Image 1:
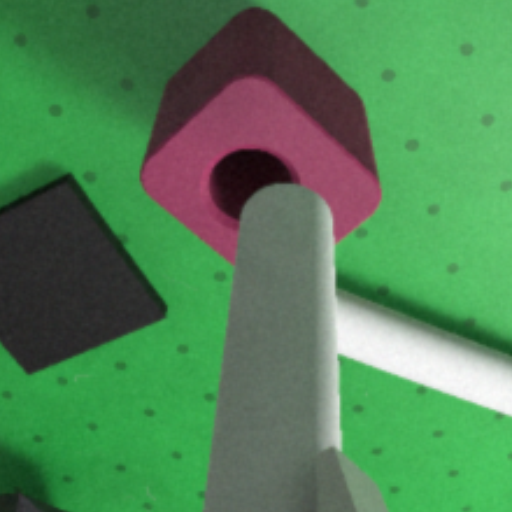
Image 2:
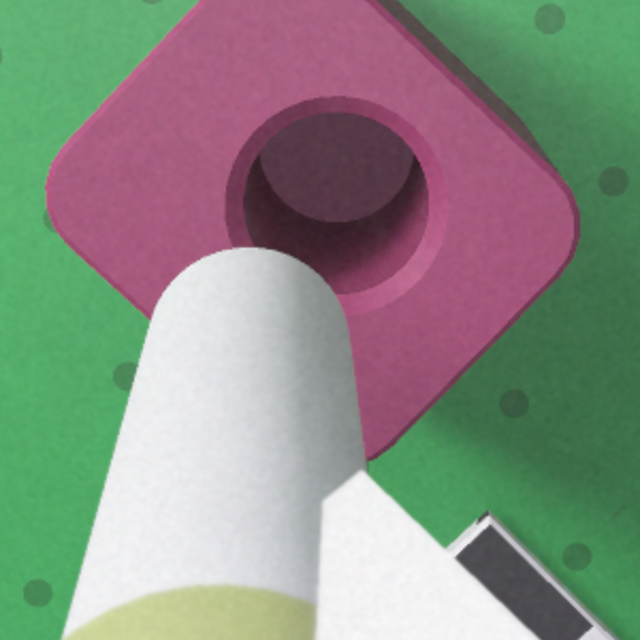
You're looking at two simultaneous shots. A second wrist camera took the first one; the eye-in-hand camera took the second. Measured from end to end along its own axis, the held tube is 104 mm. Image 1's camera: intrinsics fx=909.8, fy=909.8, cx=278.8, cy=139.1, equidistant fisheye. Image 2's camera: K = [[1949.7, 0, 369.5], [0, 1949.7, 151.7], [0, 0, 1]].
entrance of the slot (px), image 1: (250, 190)
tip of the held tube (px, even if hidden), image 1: (286, 221)
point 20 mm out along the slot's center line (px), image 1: (247, 233)
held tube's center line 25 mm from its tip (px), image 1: (283, 288)
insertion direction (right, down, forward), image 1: [0.00, -0.44, 0.90]
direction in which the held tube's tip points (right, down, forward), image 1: [0.03, -0.43, 0.90]
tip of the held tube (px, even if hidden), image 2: (249, 343)
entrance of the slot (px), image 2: (336, 207)
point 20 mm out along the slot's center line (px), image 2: (336, 242)
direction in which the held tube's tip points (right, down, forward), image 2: [-0.04, -0.16, 0.99]
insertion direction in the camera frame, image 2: [-0.02, -0.15, 0.99]
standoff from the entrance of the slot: 28 mm
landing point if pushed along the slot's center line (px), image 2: (260, 281)
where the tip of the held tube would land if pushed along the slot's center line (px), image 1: (286, 160)

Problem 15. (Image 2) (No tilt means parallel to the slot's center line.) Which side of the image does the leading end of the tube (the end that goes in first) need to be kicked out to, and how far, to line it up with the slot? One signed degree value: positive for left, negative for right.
-2°

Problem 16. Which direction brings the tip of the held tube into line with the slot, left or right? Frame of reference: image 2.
right

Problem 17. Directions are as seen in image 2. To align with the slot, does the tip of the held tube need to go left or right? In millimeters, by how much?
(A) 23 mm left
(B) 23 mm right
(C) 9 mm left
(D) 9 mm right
D

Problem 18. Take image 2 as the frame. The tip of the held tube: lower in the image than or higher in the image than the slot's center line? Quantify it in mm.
8 mm lower

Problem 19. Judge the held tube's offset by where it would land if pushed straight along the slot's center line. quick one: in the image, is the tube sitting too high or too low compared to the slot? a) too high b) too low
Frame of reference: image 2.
b

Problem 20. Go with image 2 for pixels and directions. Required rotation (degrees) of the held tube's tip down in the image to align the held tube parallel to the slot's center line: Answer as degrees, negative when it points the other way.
0
